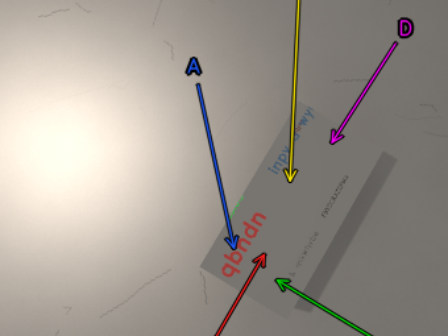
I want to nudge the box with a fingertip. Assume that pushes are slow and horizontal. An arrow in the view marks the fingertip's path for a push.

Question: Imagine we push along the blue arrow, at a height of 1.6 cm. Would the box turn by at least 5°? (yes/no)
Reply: yes
